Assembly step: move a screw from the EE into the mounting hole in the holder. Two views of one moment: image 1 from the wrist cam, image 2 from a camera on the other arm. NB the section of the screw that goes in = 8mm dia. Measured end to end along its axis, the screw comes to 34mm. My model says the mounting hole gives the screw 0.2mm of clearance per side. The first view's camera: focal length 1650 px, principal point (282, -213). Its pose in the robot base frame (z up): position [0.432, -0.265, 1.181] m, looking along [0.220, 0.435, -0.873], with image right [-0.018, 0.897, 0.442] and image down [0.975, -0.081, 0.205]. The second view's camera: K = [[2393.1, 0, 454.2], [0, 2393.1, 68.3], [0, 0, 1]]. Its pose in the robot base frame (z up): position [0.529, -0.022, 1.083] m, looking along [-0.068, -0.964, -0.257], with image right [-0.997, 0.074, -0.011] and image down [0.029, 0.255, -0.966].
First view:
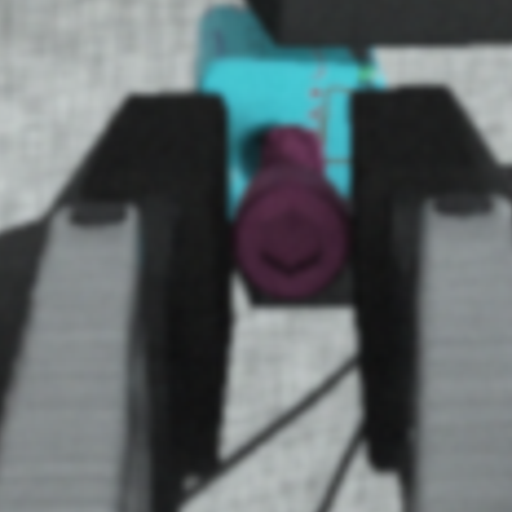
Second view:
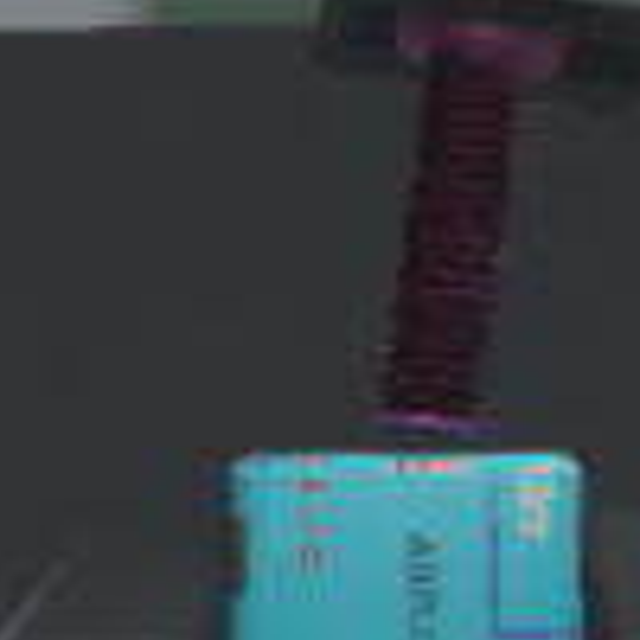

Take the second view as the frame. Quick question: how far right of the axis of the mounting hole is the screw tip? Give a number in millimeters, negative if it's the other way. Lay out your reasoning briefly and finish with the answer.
Leading end at (426, 429), mounting hole at (391, 457)
Gap along the axis ≈ 2.0 mm
Pushed straight in, it lands at (426, 458)
Its miss has a component of 35.3 px right
Scale that way ≈ 13.98 px/mm
Offset = 35.3 / 13.98 = 2.5 mm
=> 2.5
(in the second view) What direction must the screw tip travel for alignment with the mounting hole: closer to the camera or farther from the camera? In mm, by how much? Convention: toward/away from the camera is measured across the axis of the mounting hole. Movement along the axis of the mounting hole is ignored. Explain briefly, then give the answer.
The second view: leading end at (426, 429), mounting hole at (391, 457)
The first view: leading end at (293, 153), mounting hole at (270, 165)
Let g be the gap along the axis, d the offset away from the second view's camera, and s the offset to the right in the second view
s ≈ 2.5 mm
In the second view it looks 2.0 mm out along the axis: 1.0 g + 0.02 d = 2.0
In the first view it looks 2.9 mm across the axis (right is positive): -0.99 d + 0.17 s = 2.9
Solving: g = 2.0 mm, d = -2.5 mm
=> Farther, 2.5 mm
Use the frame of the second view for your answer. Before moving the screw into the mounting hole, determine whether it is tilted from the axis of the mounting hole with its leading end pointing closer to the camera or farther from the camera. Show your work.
If it were straight, the screw would be seen about 90° from end-on
It's seen about 94° from end-on
Its back end leans 94 - 90 = 4° farther from the camera, so its leading end points closer to the camera
=> Closer
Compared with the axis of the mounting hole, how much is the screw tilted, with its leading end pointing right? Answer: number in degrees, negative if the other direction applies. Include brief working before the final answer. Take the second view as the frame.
Leading end at (426, 429)
30 mm back along its center line: (482, 24)
If it were straight, that would be at (426, 13)
The difference has a component of 56.7 px right
At about 13.61 px/mm, that's 56.7 / 13.61 = 4.2 mm
Its back end leans asin(4.2 / 30) = 8° that way, so its leading end points left
=> -8
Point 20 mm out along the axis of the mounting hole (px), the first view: (279, 239)
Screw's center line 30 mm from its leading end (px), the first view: (291, 230)
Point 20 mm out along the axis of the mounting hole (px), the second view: (391, 181)
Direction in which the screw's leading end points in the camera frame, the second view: [-0.14, 0.97, -0.22]
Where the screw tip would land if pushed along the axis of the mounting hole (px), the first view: (292, 147)
